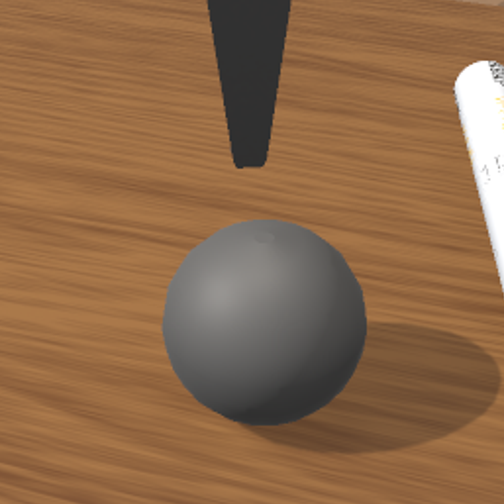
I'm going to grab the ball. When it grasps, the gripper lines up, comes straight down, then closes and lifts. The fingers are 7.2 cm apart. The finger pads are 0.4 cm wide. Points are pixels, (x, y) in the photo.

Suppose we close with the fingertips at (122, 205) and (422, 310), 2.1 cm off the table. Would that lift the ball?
No
